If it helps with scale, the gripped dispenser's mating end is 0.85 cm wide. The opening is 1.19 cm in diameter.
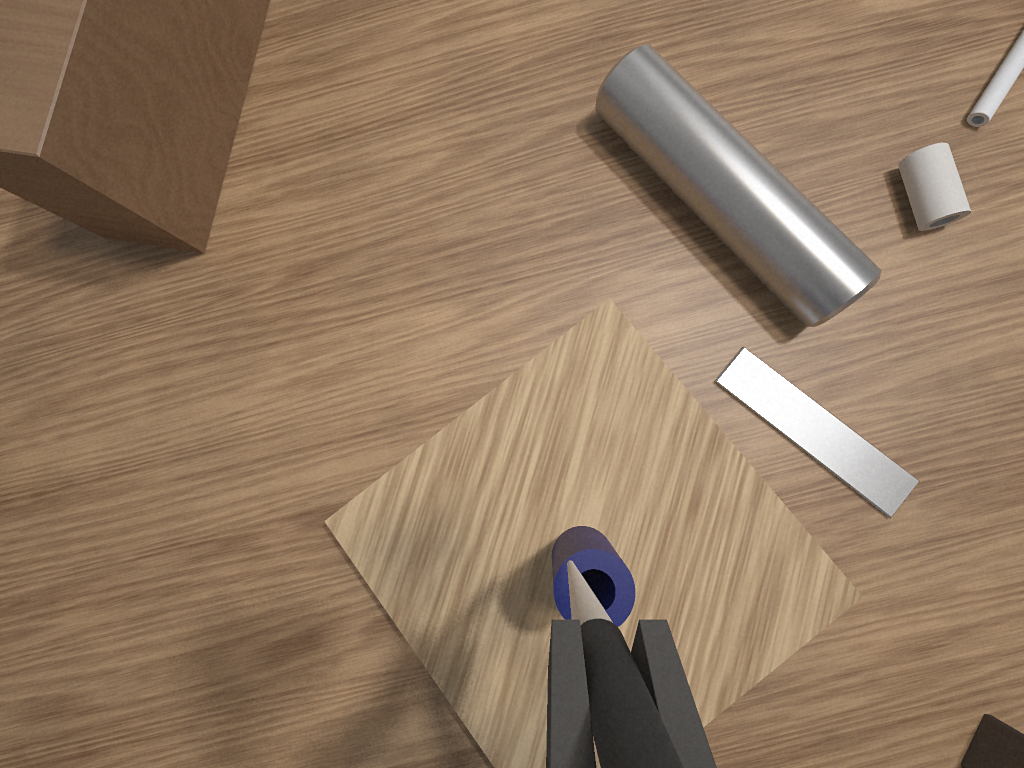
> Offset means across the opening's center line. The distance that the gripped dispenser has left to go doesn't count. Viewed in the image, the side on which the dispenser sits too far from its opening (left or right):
Left
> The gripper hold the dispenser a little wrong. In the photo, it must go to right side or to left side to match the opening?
Right side
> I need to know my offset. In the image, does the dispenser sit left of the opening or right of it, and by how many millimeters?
Left of it, 7.1 mm
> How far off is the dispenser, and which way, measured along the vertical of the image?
9.7 mm toward the top
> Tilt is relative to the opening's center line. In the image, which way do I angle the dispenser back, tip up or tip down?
Tip down
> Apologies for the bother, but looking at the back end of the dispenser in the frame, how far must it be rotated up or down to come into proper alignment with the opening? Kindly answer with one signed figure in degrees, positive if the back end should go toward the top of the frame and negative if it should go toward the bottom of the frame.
+6°
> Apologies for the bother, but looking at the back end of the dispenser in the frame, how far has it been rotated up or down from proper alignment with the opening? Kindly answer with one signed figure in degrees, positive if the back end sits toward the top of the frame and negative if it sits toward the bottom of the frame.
-6°
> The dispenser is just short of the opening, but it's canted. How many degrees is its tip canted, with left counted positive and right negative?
+4°
